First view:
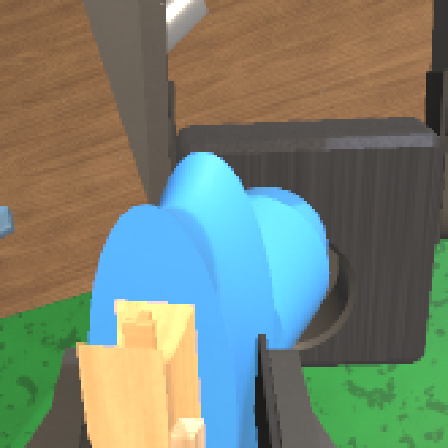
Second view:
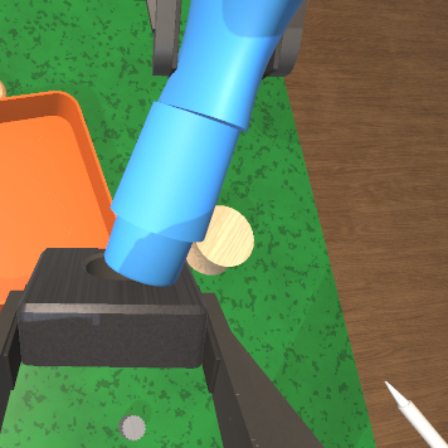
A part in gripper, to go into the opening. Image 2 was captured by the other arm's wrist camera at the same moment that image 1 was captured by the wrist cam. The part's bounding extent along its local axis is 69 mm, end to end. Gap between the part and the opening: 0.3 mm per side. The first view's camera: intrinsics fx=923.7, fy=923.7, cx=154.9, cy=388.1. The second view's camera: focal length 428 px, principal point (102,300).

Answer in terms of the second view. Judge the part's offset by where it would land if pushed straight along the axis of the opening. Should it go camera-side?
No.
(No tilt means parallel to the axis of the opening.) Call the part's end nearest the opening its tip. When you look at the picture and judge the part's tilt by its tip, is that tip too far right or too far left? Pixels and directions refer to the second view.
The tip is too far left.
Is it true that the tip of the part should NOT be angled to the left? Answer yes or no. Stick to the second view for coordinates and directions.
yes
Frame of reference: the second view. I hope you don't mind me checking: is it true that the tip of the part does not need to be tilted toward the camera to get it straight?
Yes
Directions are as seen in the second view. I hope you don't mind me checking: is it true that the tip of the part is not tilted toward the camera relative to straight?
No
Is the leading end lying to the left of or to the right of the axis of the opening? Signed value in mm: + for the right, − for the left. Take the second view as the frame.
4.9
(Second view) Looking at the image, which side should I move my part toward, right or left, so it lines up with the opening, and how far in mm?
Left, 4.9 mm
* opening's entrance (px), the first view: (292,293)
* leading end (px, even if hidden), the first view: (269,242)
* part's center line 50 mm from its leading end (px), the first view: (182,381)
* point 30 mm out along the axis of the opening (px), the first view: (316,370)
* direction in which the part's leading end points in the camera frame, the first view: [0.31, -0.47, 0.83]
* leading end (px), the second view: (139,269)
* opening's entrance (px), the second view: (121,264)
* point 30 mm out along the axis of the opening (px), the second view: (123,150)
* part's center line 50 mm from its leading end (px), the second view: (221,50)
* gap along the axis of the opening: 2.9 mm
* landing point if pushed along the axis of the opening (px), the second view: (139,279)
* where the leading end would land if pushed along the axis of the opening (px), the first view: (267,237)
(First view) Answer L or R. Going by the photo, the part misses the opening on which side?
L
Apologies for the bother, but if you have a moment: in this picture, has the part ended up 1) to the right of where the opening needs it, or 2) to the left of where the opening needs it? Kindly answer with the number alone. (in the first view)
2
